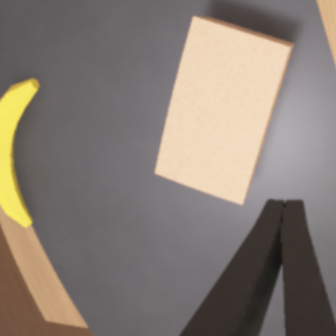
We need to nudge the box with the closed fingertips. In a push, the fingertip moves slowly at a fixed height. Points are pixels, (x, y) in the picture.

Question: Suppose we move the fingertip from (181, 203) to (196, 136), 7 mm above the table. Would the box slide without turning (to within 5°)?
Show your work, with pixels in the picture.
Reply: In the picture, it goes mostly up.
The center of mass is at (223, 108). Projected to the push's height, it's at (227, 105).
The push's line passes left of the center of mass.
Pushing up, left of the center of mass, turns it clockwise.
Answer: No.
